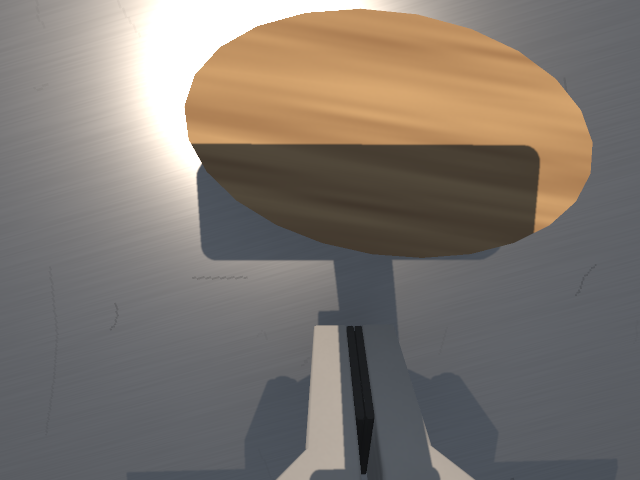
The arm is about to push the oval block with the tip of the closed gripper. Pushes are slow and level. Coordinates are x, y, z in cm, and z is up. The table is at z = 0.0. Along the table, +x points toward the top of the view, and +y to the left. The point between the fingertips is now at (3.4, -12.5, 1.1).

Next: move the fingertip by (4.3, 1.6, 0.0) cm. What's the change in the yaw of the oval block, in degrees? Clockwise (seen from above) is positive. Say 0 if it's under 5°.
30
